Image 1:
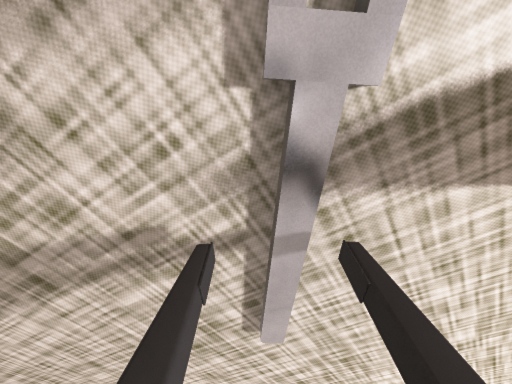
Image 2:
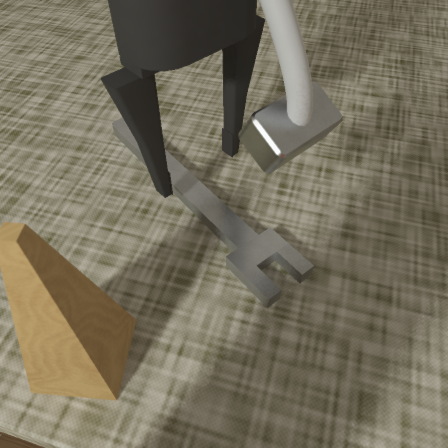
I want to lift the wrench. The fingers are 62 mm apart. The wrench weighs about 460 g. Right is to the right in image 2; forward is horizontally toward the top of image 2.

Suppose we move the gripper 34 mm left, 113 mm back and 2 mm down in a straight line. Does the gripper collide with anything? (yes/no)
yes
